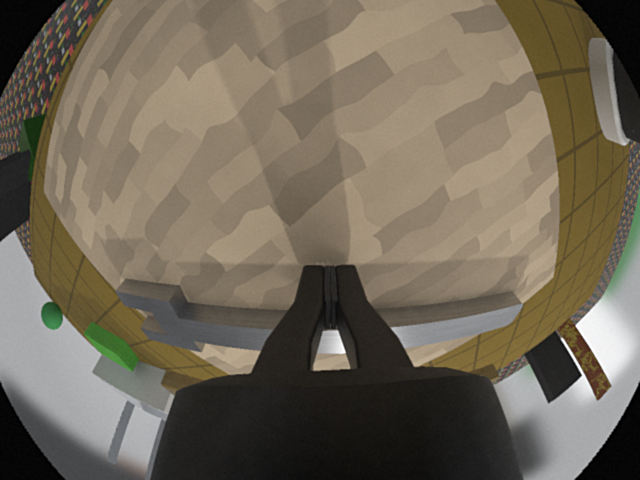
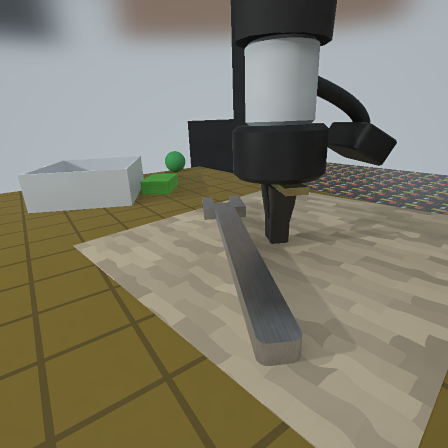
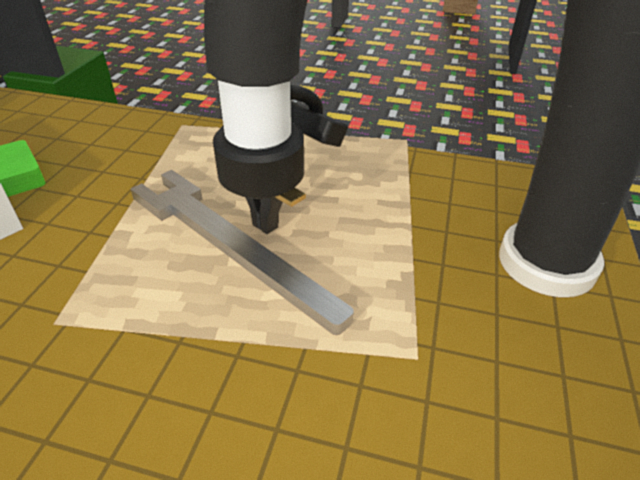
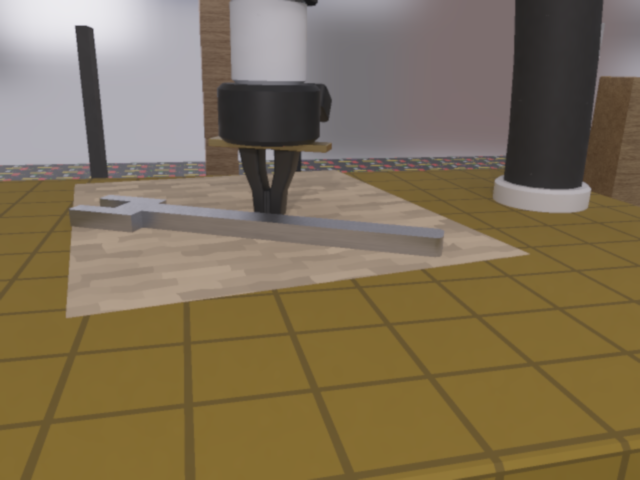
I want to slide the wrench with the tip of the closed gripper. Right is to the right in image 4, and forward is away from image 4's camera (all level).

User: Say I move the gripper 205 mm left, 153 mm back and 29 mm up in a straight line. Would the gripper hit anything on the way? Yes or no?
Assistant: Yes
